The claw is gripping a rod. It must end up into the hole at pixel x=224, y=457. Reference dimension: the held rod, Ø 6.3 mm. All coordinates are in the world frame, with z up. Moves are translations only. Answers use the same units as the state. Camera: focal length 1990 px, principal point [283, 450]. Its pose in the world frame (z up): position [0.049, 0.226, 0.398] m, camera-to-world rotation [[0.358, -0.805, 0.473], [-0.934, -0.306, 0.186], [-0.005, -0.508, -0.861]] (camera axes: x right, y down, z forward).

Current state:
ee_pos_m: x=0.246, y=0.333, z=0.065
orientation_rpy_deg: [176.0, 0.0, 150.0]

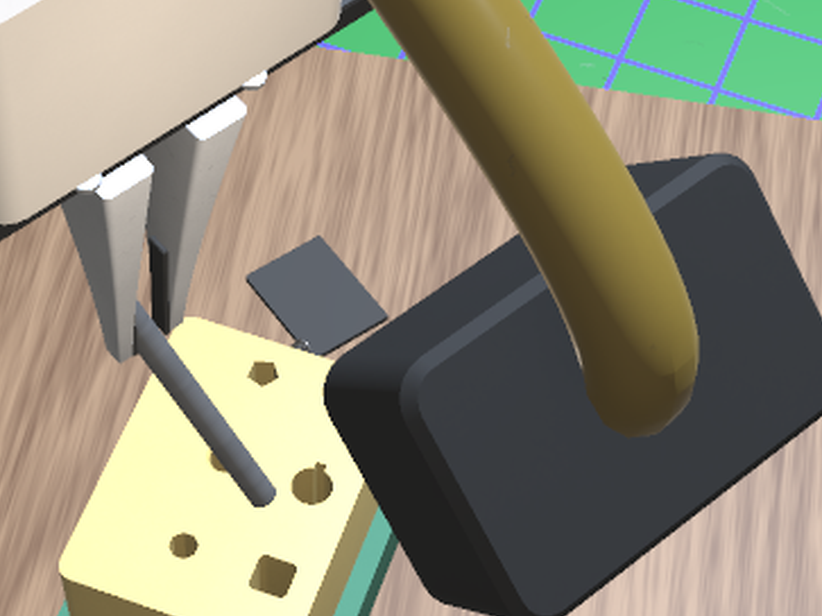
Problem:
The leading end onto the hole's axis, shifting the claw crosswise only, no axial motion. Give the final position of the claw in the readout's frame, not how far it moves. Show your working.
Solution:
Now at x=0.246, y=0.333, z=0.065
Move by x=0.008, y=0.013, z=0.000
x: 0.246 + 0.008 = 0.254
y: 0.333 + 0.013 = 0.346
z: 0.065 + 0.000 = 0.065
Answer: x=0.254, y=0.346, z=0.065
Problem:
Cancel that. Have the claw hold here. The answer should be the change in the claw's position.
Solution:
x=0.000, y=0.000, z=0.000
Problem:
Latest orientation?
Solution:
[176.0, 0.0, 150.0]
